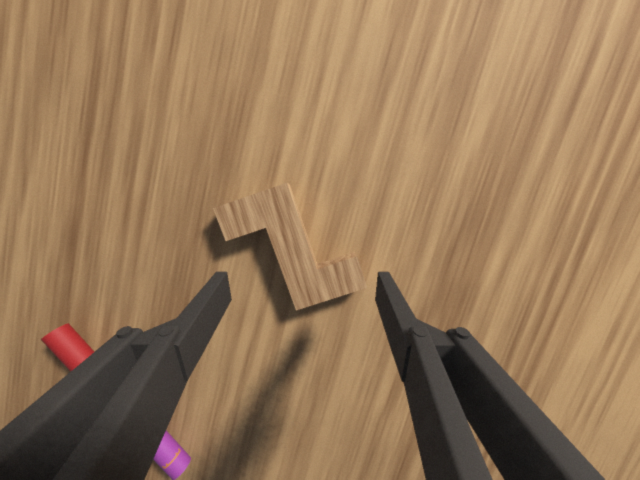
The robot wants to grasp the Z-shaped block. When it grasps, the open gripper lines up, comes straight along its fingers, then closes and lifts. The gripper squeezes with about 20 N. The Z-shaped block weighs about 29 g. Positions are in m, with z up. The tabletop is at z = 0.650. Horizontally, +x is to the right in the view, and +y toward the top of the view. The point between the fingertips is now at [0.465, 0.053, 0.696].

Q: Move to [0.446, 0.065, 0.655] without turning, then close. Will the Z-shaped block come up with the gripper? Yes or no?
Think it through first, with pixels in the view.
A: Open fingertips: [222, 251] and [336, 252]
Their height above the table: 0.005 m
Way in: a finger hits the Z-shaped block at [346, 273].
Answer: No
